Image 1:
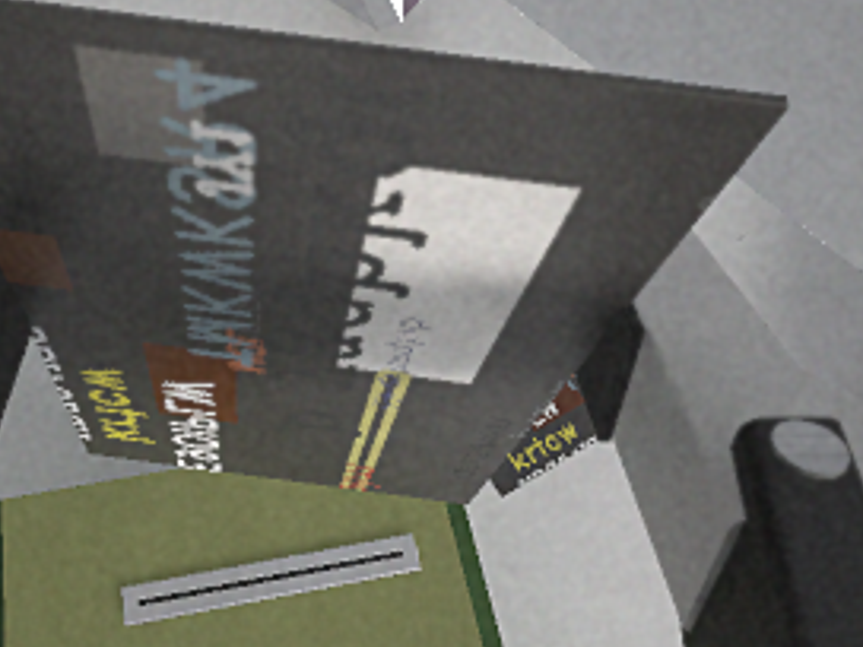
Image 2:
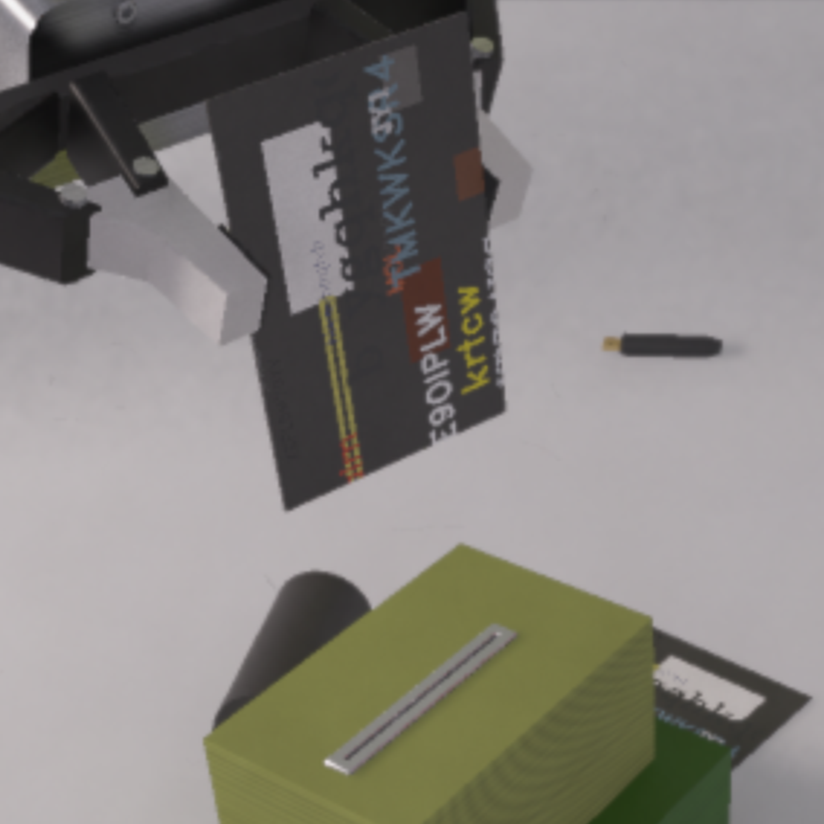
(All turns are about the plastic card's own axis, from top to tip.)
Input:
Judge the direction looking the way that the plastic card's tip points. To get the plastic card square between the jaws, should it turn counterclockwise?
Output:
yes

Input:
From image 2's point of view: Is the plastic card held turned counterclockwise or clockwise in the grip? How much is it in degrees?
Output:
clockwise, 7°

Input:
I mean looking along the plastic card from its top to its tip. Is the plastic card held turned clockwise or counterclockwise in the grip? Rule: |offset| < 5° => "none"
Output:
clockwise

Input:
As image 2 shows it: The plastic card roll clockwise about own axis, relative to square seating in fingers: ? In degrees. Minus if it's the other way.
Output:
7
